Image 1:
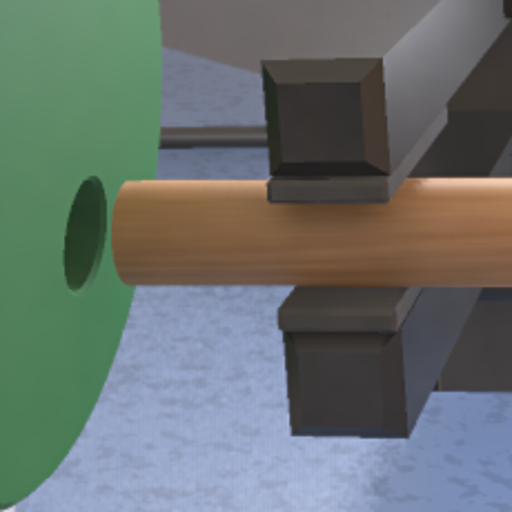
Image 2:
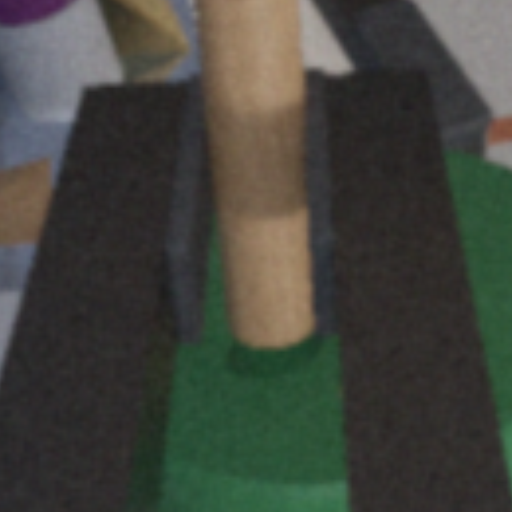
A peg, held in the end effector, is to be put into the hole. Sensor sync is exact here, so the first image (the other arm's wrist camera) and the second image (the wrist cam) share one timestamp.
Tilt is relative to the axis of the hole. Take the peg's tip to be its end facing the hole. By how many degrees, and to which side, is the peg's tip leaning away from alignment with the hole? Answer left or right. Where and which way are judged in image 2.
7 degrees, left
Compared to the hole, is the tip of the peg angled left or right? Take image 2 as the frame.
Left.
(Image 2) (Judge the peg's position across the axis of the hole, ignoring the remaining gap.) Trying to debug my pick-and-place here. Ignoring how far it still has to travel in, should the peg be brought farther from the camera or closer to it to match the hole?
Farther
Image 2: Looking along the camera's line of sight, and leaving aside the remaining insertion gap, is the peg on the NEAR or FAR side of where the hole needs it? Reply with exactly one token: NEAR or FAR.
NEAR
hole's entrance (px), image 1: [86, 236]
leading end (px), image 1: [129, 233]
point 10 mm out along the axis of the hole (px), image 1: [185, 248]
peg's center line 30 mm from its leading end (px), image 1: [436, 232]
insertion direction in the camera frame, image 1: [-0.97, -0.09, 0.20]
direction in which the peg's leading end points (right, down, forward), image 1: [-0.97, 0.02, 0.23]
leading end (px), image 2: [272, 316]
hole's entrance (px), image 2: [274, 342]
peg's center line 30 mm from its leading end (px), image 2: [253, 82]
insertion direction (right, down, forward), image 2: [0.13, 0.84, 0.52]
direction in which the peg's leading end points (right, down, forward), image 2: [0.01, 0.86, 0.51]
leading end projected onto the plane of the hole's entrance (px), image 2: [279, 344]
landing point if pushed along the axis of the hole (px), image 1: [88, 228]
